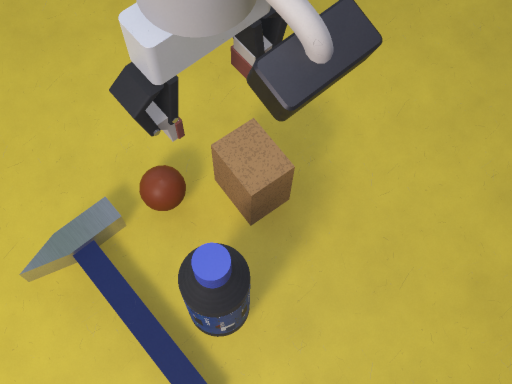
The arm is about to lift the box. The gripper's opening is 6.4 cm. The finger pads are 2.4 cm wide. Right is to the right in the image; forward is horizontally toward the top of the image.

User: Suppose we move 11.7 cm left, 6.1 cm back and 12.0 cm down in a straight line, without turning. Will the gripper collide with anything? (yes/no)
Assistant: no
